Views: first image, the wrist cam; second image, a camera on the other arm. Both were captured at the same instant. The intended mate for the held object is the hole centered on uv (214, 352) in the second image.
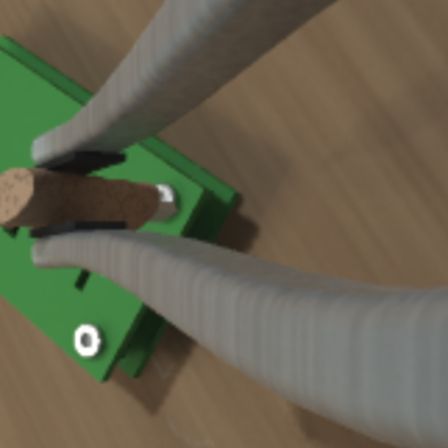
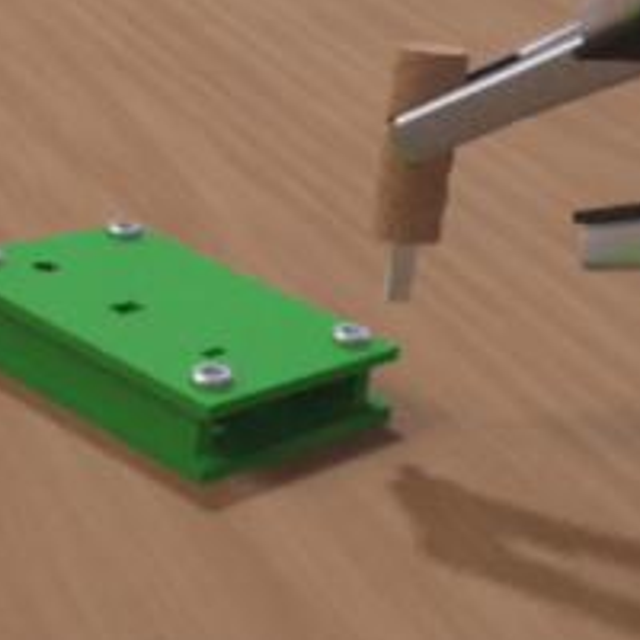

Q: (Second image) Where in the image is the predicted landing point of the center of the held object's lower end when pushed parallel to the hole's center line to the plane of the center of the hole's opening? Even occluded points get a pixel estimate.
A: [388, 354]
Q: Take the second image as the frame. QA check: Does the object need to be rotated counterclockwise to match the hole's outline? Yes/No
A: Yes
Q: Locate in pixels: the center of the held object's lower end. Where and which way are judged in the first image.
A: [167, 212]
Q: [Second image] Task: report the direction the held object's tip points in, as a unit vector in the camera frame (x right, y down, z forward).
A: [-0.16, 0.94, 0.31]
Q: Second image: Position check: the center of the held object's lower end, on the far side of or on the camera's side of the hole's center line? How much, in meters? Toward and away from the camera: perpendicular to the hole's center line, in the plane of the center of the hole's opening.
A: Far side, 0.0068 m
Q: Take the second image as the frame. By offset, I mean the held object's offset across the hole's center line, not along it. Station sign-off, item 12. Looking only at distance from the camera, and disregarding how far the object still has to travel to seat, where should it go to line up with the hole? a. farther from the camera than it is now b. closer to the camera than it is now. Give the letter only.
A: b
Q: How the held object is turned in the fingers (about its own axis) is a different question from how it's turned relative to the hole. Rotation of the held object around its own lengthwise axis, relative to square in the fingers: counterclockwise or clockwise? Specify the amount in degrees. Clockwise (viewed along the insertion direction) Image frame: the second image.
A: Unclear from this view: somewhere between 16 degrees counterclockwise and 48 degrees counterclockwise. A closer look or another angle would help.
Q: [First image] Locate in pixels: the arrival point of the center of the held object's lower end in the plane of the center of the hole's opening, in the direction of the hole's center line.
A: [197, 214]
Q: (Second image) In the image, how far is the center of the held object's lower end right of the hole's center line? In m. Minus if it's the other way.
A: 0.0256
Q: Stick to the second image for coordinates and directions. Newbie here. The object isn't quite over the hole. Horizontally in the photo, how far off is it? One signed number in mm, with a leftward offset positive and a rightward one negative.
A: -25.6 mm
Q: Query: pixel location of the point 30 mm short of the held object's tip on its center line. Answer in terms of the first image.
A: [47, 200]
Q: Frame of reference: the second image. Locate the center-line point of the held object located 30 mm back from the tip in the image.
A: [424, 107]
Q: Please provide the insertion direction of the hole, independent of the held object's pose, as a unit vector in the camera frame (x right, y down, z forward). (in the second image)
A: [-0.16, 0.93, 0.33]
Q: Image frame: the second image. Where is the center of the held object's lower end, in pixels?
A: [396, 300]
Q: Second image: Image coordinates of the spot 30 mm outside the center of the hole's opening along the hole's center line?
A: [235, 157]
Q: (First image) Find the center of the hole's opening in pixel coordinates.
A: [82, 279]
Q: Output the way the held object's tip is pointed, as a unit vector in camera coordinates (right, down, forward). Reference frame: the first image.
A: [0.67, 0.00, 0.74]
